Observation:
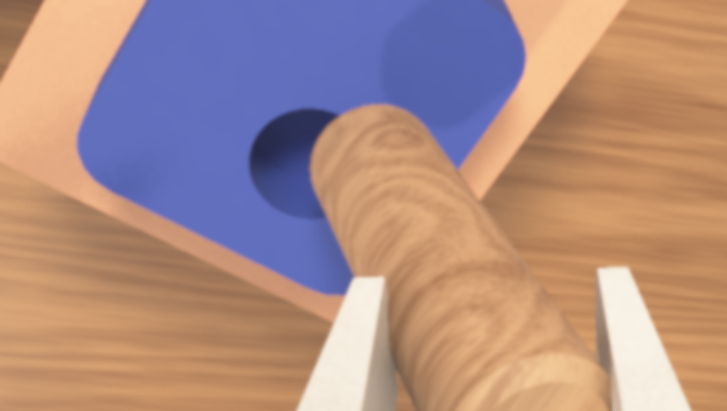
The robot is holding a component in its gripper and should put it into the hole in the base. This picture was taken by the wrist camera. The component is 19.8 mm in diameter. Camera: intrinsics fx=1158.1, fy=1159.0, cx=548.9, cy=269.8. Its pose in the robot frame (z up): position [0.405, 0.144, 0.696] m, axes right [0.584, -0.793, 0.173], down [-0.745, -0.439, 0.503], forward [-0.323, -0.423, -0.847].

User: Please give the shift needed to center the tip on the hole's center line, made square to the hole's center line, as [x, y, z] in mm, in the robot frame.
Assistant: [-10.2, 4.7, 0.0]

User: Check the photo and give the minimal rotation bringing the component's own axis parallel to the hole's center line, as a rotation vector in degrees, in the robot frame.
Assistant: [-8, -7, 0]

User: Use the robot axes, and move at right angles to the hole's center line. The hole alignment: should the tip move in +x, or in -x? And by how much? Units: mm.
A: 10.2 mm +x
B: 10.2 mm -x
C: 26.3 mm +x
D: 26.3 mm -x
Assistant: B

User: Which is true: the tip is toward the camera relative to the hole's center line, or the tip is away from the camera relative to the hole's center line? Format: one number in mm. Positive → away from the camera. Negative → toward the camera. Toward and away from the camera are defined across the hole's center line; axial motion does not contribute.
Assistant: -5.9

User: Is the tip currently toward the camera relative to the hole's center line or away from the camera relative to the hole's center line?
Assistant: Toward

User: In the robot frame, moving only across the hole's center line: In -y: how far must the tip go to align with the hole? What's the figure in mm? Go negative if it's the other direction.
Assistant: -4.7

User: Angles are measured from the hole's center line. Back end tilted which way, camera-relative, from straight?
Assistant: Toward the camera.

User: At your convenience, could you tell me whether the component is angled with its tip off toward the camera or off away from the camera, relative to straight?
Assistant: Away

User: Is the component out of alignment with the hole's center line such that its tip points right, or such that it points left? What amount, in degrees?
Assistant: 10 deg left

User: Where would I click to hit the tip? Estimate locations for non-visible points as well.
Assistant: (371, 160)

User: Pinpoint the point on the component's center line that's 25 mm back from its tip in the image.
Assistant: (412, 229)

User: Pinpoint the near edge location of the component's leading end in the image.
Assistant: (369, 112)

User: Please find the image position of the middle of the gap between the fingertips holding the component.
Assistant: (494, 327)

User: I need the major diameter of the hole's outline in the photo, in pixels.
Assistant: 124

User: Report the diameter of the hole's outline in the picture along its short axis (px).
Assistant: 110

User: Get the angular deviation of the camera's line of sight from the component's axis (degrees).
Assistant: 26

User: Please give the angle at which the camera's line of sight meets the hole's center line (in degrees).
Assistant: 25

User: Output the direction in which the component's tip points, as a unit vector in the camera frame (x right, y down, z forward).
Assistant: [-0.35, -0.46, 0.82]

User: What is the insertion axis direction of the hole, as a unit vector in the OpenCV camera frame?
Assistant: [-0.17, -0.50, 0.85]

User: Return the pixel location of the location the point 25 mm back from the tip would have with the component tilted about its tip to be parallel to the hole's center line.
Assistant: (379, 237)

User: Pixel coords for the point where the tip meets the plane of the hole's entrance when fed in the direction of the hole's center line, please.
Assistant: (368, 130)
